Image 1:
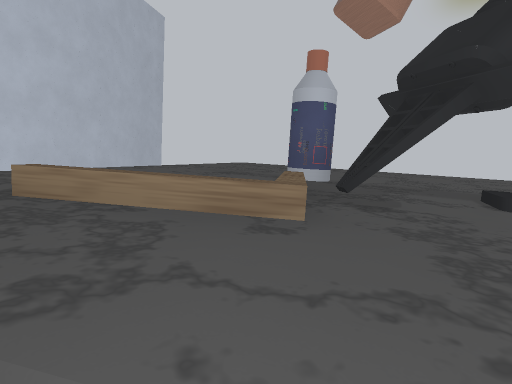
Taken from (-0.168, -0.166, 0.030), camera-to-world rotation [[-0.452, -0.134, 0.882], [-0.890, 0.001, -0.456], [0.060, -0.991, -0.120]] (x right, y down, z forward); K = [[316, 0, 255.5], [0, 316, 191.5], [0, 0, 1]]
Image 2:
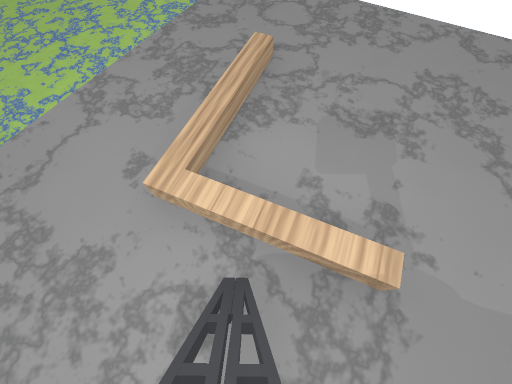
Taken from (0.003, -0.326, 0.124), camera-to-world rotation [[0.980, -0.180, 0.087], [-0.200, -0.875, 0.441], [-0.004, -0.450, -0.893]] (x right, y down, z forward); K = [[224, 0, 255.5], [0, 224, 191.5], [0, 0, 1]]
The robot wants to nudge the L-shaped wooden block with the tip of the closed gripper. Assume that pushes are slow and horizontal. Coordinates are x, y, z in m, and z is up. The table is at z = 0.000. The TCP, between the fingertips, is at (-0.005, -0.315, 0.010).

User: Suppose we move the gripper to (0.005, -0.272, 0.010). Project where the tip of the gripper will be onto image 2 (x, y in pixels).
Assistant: (240, 197)

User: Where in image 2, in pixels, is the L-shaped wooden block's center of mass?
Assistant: (242, 148)

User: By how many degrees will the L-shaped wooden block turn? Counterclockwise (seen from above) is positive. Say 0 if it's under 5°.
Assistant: 0
